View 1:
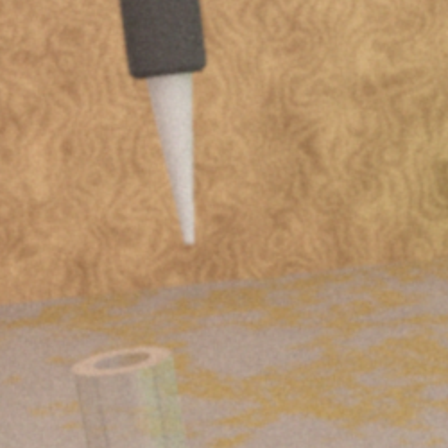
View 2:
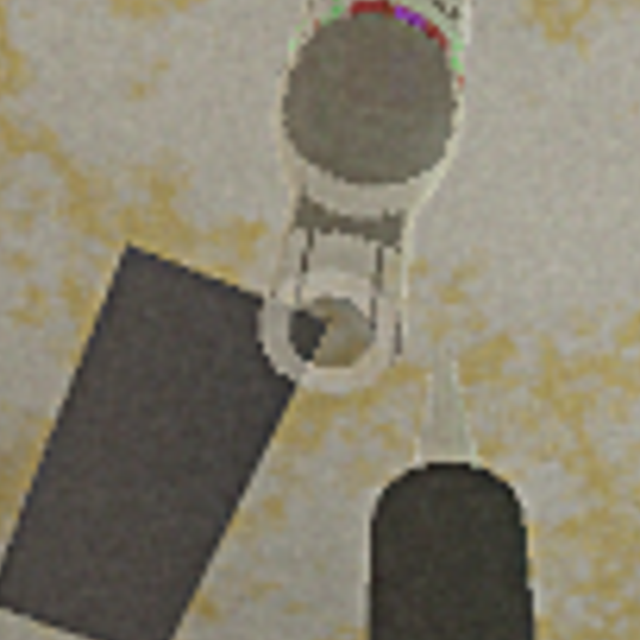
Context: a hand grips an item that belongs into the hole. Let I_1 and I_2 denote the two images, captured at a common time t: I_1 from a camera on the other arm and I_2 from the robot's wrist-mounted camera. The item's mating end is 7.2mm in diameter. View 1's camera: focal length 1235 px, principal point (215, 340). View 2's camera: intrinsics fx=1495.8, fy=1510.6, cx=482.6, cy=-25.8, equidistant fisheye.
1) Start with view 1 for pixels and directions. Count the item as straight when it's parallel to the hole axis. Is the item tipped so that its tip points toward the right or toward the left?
Its tip points toward the left.
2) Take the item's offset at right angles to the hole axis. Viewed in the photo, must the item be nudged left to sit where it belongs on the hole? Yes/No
Yes
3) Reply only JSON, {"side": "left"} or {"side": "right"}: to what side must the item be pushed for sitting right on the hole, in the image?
{"side": "left"}
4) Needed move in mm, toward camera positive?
6.1 mm
